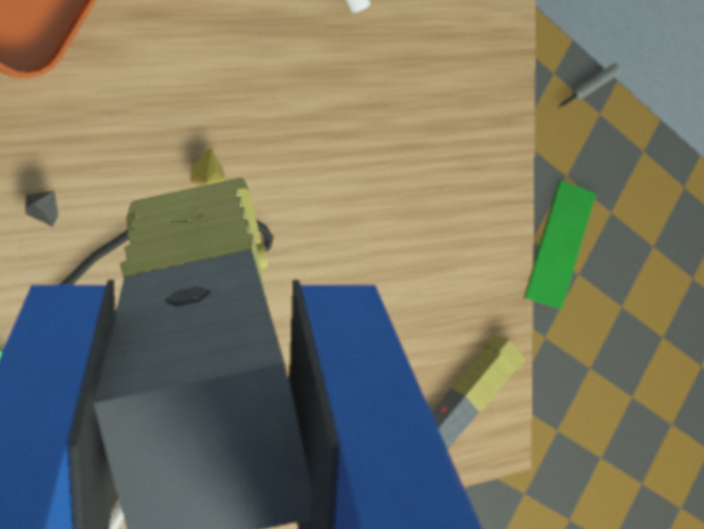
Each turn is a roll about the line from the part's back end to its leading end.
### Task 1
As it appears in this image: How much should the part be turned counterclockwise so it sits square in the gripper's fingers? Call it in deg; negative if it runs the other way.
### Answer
-12
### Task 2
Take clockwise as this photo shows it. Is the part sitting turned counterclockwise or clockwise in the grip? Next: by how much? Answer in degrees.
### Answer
Counterclockwise, 12°
